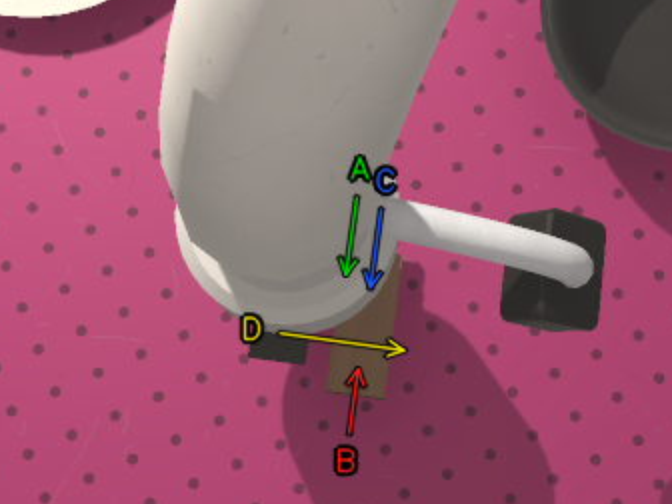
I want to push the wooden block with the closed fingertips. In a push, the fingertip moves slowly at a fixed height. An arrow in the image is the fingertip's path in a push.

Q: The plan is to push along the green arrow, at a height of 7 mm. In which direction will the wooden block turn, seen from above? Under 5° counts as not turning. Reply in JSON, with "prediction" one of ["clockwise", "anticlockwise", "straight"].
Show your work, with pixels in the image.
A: The push goes from (357, 196) to (345, 274).
In the image, it goes mostly down.
The center of mass is at (364, 324).
The push's line passes left of the center of mass.
Pushing down, left of the center of mass, turns it counterclockwise.
Answer: {"prediction": "anticlockwise"}
